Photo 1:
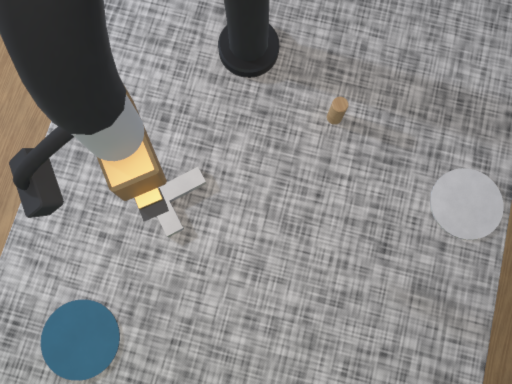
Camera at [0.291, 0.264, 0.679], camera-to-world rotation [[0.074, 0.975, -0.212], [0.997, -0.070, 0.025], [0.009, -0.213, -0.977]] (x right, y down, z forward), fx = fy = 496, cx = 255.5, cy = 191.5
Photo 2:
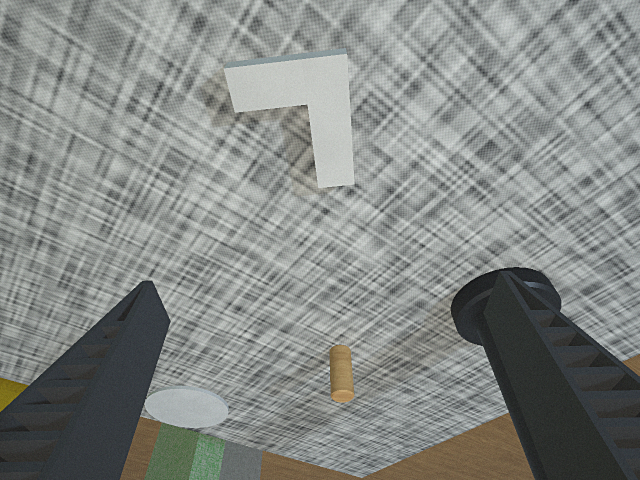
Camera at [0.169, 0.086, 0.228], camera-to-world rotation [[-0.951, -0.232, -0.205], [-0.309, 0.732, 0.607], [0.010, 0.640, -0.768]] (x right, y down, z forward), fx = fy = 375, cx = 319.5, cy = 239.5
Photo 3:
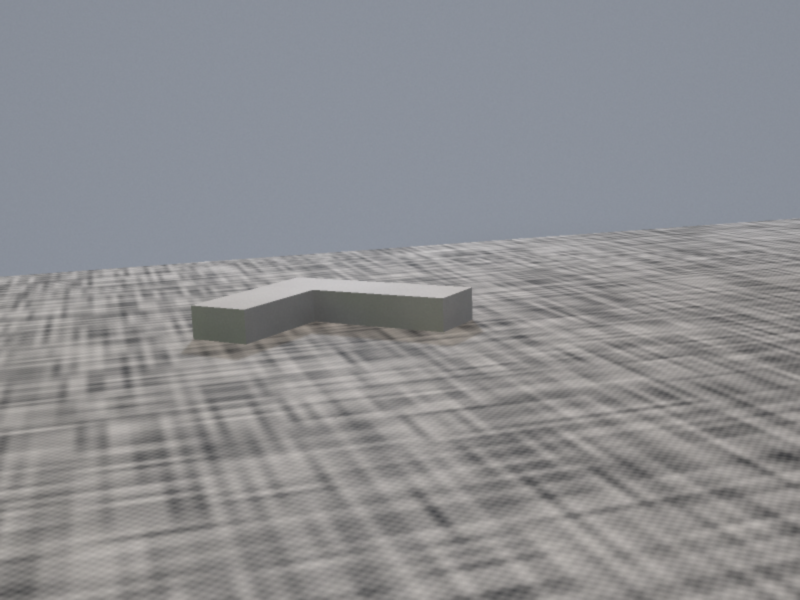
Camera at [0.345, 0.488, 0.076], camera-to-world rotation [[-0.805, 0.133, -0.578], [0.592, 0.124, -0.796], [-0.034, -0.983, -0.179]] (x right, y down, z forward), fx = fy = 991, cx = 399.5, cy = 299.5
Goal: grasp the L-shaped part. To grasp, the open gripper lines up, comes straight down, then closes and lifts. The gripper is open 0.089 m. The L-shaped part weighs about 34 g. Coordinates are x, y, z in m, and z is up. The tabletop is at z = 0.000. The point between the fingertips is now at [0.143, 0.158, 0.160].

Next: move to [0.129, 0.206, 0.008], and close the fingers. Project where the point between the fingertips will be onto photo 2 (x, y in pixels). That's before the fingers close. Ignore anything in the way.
[317, 174]

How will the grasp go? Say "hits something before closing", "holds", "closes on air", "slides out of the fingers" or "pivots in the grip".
holds

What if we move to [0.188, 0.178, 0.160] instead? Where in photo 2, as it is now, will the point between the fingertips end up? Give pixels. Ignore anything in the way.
[151, 311]

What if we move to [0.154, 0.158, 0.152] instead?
[288, 266]

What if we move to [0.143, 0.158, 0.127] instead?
[323, 223]
